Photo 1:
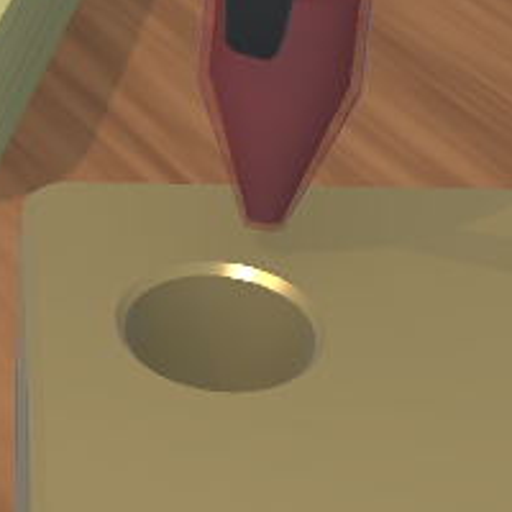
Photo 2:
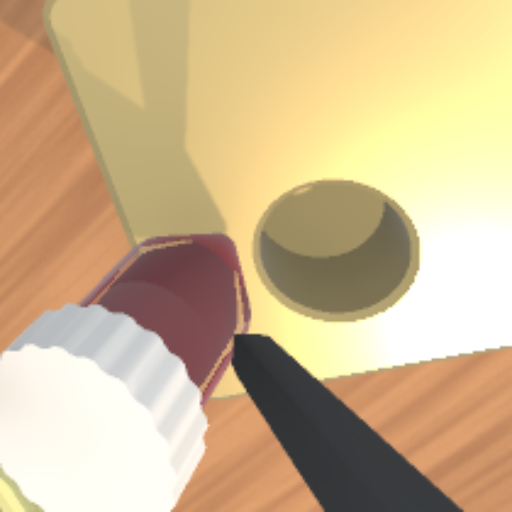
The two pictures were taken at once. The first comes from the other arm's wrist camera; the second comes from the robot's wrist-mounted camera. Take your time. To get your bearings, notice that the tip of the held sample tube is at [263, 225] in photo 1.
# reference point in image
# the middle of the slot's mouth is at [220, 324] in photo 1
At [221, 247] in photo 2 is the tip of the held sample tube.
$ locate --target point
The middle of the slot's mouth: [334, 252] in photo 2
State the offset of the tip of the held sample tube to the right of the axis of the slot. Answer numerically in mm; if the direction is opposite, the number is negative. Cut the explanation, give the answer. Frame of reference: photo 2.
-16
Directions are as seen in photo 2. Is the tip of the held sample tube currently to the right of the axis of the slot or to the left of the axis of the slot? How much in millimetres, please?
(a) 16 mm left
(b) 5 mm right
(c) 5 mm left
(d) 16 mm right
a
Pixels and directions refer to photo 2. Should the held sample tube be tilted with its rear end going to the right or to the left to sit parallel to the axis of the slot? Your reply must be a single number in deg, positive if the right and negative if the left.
19
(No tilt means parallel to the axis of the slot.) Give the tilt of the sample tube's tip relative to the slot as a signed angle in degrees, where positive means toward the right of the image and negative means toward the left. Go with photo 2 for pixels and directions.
+19°
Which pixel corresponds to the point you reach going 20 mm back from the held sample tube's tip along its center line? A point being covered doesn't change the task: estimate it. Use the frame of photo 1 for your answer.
[281, 59]
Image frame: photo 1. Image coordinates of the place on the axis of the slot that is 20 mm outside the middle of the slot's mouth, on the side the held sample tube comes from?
[237, 176]
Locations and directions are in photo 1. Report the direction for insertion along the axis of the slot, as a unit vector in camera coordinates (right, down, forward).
[0.00, 0.82, 0.57]
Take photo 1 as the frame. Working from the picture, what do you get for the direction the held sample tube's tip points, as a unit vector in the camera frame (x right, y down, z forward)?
[-0.05, 0.96, 0.28]
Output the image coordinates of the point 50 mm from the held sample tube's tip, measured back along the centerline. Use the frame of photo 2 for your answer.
[71, 441]
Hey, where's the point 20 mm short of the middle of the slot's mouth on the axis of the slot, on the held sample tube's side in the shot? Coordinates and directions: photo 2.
[354, 315]
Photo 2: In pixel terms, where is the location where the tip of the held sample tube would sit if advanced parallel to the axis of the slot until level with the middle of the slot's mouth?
[221, 239]
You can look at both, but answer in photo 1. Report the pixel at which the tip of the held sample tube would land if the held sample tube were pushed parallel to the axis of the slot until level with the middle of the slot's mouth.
[260, 246]
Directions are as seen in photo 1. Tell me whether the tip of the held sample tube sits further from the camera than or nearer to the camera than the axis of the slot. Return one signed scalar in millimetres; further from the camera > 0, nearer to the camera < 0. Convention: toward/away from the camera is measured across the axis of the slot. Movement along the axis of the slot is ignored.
16
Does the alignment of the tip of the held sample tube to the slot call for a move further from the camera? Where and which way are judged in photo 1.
no
